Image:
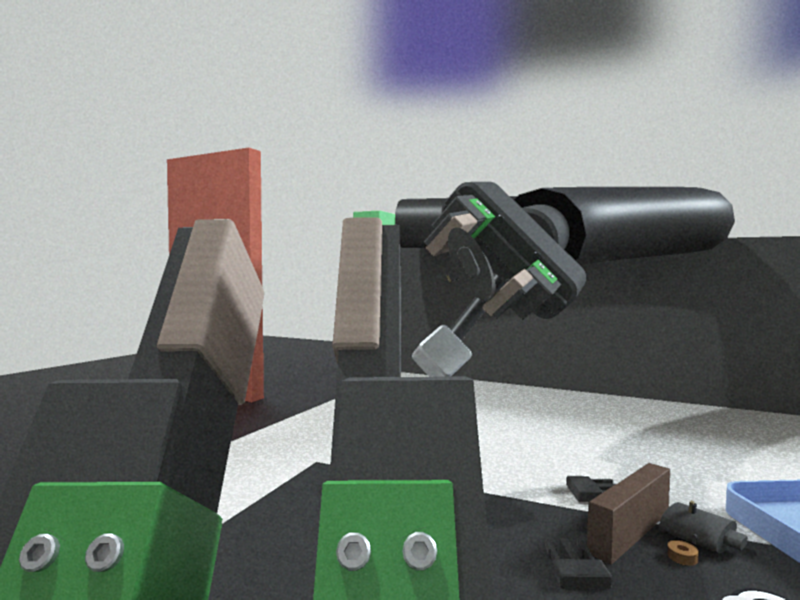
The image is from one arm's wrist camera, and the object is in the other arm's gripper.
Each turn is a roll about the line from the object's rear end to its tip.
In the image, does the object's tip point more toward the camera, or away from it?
Toward

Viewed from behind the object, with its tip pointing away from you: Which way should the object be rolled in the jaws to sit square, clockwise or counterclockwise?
Clockwise
